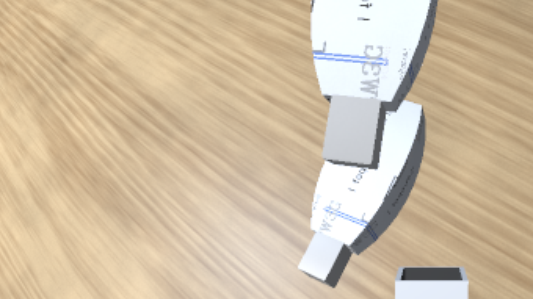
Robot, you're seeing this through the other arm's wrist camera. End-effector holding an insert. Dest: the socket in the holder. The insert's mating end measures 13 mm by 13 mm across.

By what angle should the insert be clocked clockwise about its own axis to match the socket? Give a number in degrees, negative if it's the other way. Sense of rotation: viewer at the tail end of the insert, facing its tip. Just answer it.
-2

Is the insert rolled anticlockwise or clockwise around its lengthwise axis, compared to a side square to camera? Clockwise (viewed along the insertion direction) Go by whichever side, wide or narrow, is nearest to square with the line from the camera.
Clockwise

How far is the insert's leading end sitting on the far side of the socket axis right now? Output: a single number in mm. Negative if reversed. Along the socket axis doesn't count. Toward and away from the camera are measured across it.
17

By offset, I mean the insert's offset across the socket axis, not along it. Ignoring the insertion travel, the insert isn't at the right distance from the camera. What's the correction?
Bring it closer to the camera.

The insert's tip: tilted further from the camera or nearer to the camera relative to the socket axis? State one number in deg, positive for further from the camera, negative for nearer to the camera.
-5

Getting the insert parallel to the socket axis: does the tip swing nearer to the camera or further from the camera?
Further

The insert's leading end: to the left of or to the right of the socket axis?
Left

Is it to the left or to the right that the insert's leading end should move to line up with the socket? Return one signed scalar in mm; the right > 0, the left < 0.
20
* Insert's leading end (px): [350, 164]
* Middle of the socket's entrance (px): [431, 273]
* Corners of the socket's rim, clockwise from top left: [405, 268], [457, 268], [460, 279], [402, 279]
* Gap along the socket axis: 26 mm
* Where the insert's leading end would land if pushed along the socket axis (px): [352, 261]
